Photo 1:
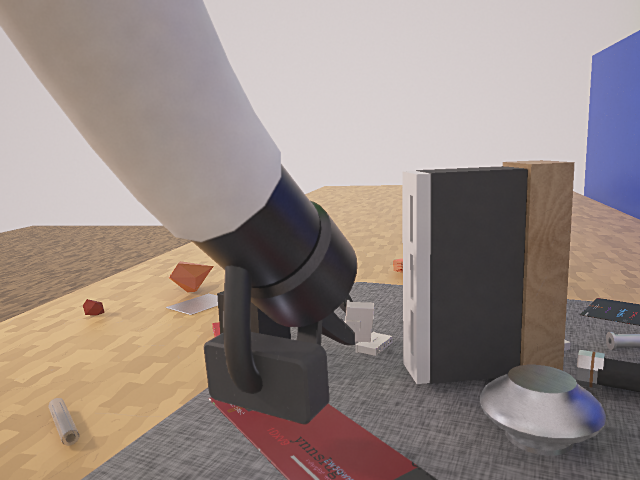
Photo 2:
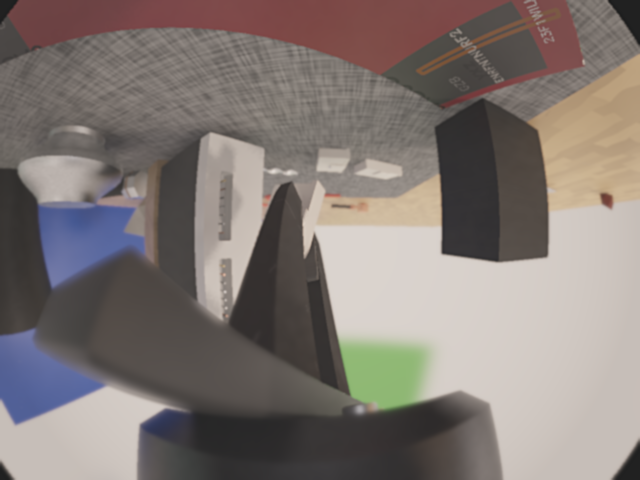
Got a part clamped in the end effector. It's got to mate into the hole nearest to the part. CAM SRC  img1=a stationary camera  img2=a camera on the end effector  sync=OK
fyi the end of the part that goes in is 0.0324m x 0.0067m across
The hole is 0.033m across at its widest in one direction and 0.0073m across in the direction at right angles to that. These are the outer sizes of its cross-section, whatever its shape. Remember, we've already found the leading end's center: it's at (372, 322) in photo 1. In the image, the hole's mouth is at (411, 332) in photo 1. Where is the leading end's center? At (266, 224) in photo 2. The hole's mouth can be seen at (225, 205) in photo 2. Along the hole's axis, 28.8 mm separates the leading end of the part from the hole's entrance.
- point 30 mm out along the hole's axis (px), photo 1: (370, 335)
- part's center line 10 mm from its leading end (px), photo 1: (358, 322)
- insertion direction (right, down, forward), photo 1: [0.99, -0.06, 0.11]
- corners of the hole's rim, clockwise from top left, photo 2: (220, 170), (233, 173), (231, 240), (218, 241)
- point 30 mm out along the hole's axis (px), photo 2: (267, 199)
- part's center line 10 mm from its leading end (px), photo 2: (287, 226)
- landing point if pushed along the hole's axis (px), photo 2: (226, 225)
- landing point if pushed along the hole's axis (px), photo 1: (411, 319)

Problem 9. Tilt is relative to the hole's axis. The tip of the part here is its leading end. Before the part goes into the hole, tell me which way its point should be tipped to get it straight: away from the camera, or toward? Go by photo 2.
Away

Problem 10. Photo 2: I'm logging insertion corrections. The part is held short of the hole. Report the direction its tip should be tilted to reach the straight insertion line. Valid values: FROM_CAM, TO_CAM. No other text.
FROM_CAM

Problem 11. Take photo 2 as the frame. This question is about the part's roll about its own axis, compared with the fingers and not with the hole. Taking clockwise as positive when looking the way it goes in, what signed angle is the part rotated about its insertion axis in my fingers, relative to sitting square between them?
-19.8°

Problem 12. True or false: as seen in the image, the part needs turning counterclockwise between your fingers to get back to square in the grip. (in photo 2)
False

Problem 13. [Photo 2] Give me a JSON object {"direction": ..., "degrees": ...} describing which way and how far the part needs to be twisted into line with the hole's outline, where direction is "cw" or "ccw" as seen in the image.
{"direction": "ccw", "degrees": 22.9}
